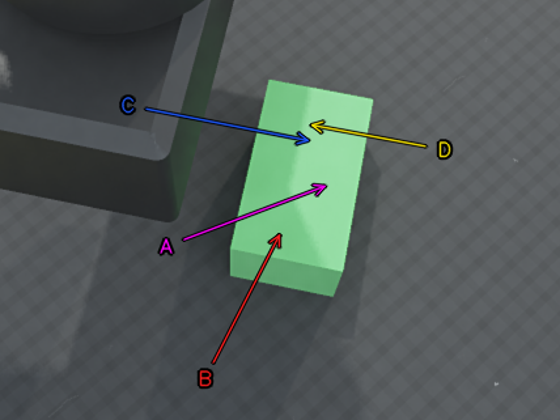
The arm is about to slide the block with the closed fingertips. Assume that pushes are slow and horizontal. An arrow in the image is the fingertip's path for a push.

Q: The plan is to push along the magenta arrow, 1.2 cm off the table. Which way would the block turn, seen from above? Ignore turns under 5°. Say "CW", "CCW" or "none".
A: CCW
